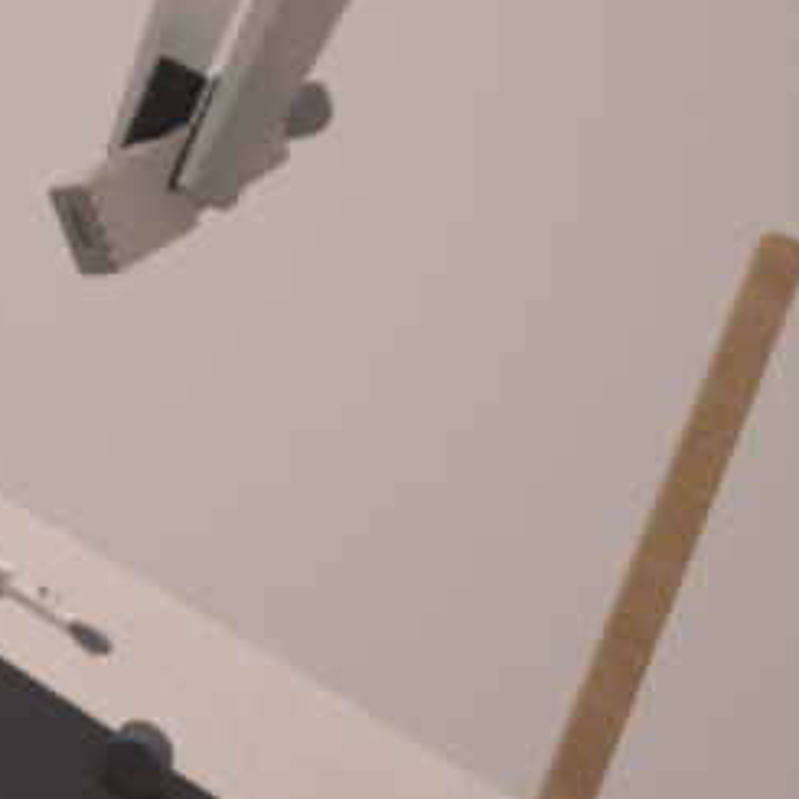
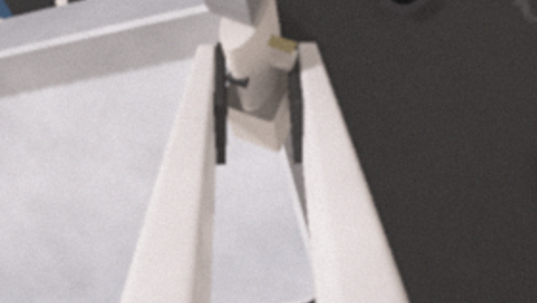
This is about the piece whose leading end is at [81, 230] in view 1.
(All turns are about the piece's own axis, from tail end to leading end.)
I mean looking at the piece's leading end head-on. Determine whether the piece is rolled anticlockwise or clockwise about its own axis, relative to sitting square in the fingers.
Anticlockwise
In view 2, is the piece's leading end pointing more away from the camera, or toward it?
Away
